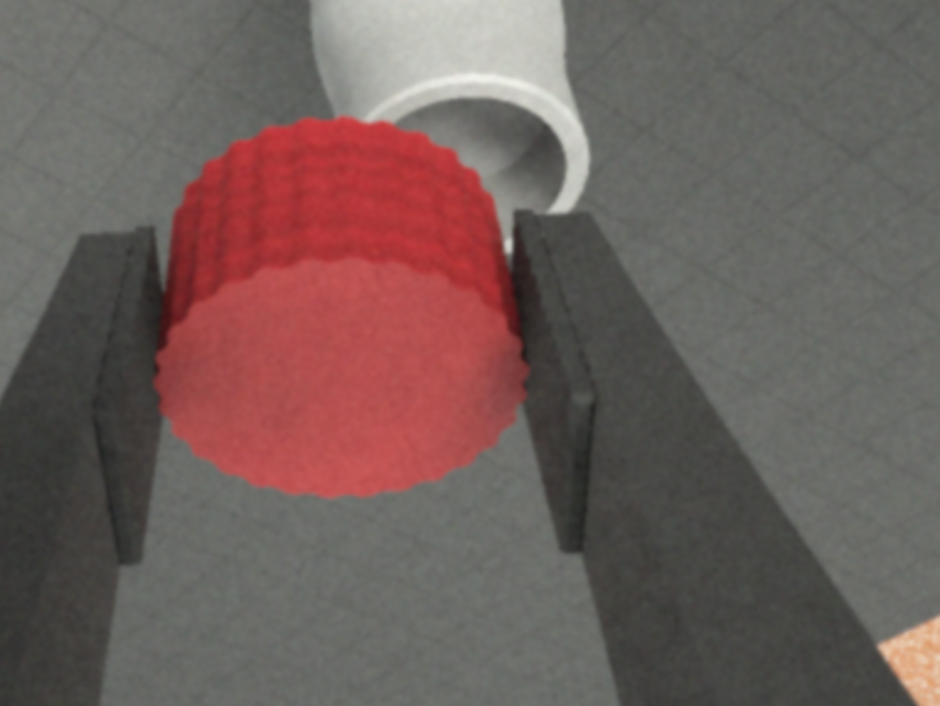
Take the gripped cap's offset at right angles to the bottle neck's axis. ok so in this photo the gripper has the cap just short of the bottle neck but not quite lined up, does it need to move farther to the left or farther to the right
farther to the right
